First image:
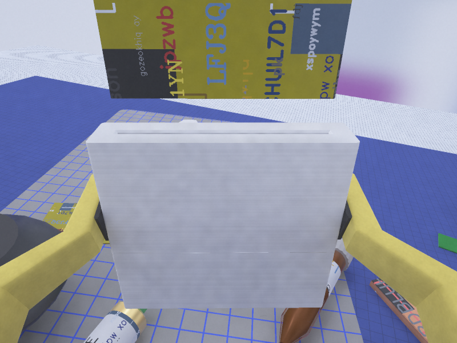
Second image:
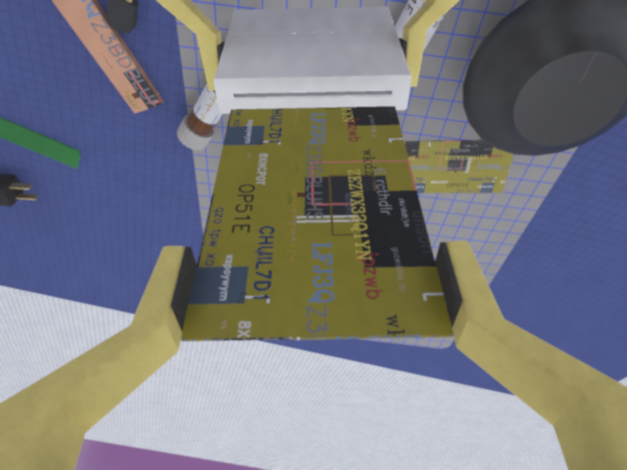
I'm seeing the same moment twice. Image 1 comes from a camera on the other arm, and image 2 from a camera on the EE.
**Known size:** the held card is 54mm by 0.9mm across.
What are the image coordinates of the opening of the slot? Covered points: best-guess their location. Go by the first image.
(223, 132)

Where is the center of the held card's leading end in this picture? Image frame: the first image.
(223, 98)

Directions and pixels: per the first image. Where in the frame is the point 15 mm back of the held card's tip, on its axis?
(223, 31)

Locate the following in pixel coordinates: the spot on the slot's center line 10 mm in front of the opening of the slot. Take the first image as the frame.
(223, 93)

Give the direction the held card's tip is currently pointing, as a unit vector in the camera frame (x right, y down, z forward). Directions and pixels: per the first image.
[0.00, 0.86, 0.51]

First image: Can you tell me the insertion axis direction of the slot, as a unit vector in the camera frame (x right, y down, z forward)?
[0.00, 0.86, 0.51]

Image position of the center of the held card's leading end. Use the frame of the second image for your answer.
(312, 108)

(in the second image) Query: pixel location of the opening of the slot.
(312, 94)

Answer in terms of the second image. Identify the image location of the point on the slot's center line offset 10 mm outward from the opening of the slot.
(313, 110)

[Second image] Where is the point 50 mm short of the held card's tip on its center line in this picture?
(314, 213)

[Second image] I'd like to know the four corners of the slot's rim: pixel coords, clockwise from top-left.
(235, 94), (390, 91), (389, 95), (236, 98)

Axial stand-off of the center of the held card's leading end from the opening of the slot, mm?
8.8 mm

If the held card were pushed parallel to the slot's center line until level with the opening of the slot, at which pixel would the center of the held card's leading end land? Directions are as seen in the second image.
(312, 94)

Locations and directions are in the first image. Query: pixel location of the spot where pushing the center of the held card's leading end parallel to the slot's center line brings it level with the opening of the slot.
(223, 132)
